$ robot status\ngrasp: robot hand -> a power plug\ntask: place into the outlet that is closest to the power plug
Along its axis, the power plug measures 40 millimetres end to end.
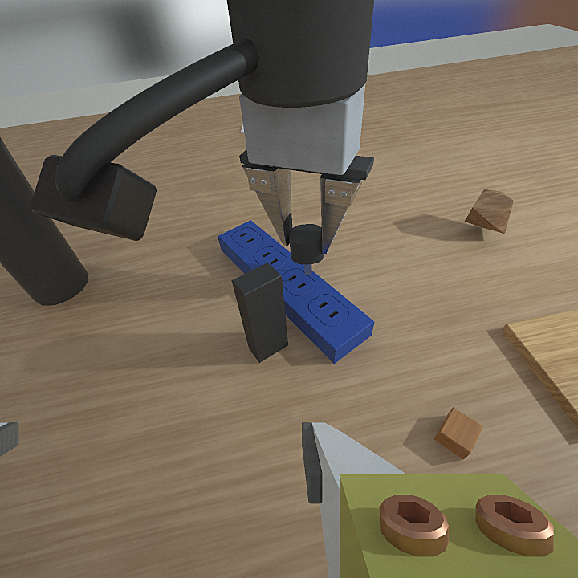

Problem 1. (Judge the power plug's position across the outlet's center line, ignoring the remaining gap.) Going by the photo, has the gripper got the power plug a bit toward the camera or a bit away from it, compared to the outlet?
A bit away from the camera, 6.3 mm.
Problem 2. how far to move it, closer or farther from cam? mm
closer, 6.3 mm
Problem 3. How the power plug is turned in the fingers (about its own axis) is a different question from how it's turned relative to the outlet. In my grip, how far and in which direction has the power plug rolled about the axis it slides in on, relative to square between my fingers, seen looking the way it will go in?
24° counterclockwise
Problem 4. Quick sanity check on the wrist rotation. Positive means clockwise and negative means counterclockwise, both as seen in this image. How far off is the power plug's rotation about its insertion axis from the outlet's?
37°
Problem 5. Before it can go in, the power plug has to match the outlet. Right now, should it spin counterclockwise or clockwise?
counterclockwise
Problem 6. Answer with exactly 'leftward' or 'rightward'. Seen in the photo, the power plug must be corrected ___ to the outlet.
leftward
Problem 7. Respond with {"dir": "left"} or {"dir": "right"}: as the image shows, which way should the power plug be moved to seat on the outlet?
{"dir": "left"}
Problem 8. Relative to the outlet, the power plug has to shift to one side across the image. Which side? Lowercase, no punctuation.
left
